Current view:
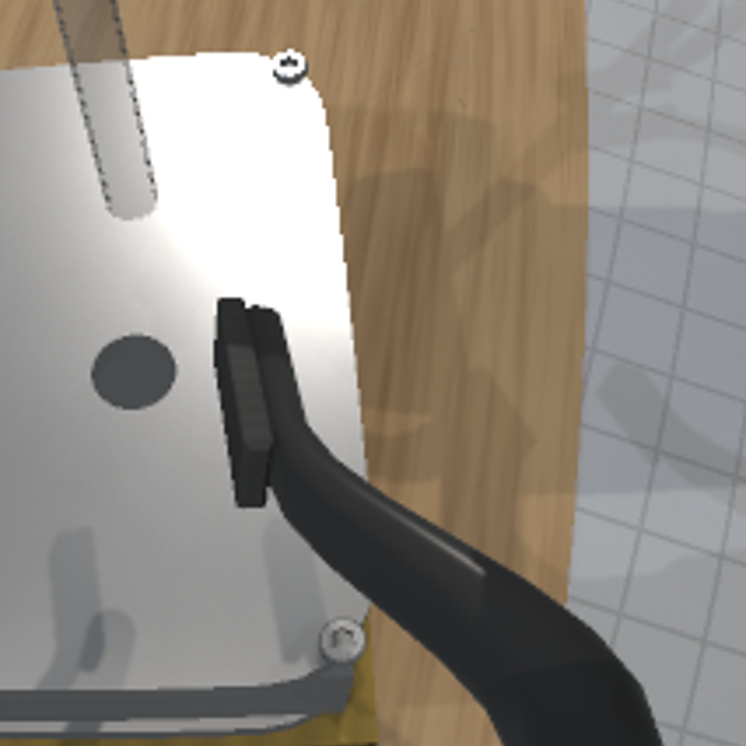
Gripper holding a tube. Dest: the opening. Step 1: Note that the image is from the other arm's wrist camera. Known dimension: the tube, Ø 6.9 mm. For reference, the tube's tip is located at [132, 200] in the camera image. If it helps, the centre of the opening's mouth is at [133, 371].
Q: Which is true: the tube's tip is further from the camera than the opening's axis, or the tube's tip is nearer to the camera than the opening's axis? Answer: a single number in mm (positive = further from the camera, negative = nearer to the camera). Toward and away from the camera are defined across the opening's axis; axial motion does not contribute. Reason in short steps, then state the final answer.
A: Tip at [132, 200], opening at [133, 371]
Gap along the axis ≈ 42.3 mm
Pushed straight in, it lands at [158, 358]
Its miss has a component of 8.1 px further from the camera
Scale that way ≈ 5.46 px/mm
Offset = 8.1 / 5.46 = 1.5 mm
=> 1.5
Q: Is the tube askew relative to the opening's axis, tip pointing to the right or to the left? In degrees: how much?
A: Right, 2 degrees
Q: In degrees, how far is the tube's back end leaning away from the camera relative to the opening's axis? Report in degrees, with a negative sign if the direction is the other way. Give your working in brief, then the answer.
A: Tip at [132, 200]
20 mm back along its center line: [105, 89]
If it were straight, that would be at [114, 98]
The difference has a component of 11.7 px further from the camera
At about 6.24 px/mm, that's 11.7 / 6.24 = 1.9 mm
Its back end leans asin(1.9 / 20) = 5° that way, so its tip points nearer to the camera
=> 5
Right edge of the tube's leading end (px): [158, 194]
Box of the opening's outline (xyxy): [91, 334, 176, 409]
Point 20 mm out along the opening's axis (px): [120, 305]
